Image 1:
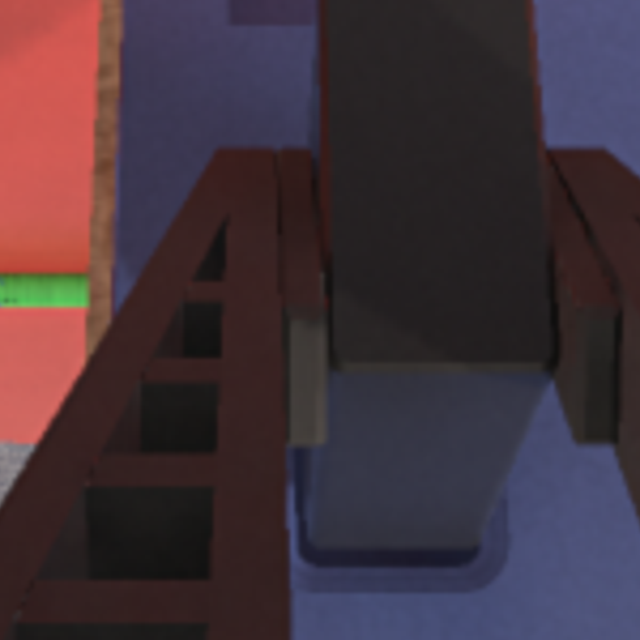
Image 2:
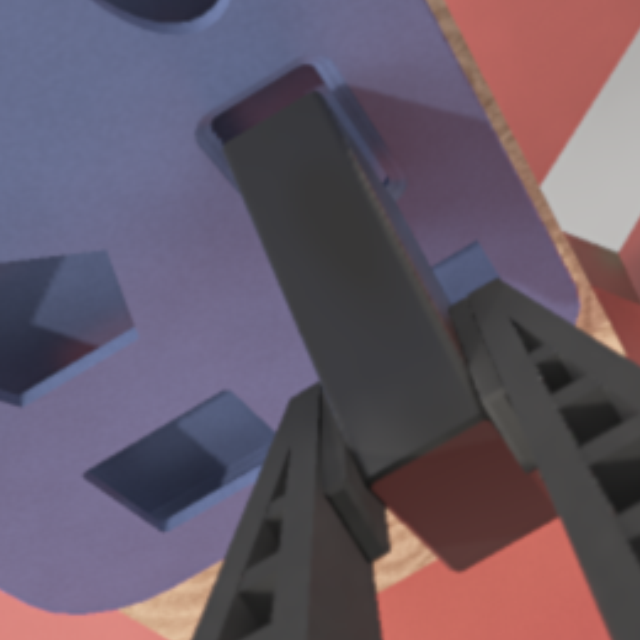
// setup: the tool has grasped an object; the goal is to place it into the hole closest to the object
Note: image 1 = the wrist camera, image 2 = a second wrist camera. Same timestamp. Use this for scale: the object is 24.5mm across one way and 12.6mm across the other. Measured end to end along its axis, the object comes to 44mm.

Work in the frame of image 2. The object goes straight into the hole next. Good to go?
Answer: Yes. It's lined up and straight, so guide it straight in.
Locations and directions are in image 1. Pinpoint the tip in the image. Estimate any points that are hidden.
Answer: (389, 378)
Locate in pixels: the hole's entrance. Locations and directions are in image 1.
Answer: (383, 387)
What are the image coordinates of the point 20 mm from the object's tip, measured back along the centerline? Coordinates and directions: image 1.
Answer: (406, 291)
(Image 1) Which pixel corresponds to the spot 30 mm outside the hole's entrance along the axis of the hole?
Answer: (408, 252)
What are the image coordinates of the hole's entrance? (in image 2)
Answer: (307, 160)
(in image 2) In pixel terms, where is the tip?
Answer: (312, 176)
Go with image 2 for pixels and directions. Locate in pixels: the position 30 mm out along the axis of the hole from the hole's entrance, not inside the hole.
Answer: (405, 359)
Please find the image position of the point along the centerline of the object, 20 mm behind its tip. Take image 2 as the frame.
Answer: (375, 305)
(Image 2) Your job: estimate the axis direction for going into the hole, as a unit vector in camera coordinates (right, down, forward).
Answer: [-0.33, -0.64, 0.69]
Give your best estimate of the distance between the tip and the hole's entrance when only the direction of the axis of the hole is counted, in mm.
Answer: 3 mm
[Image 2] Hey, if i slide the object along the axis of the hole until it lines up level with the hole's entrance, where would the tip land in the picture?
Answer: (305, 161)
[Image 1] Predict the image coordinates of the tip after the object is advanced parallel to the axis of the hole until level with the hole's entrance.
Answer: (387, 387)
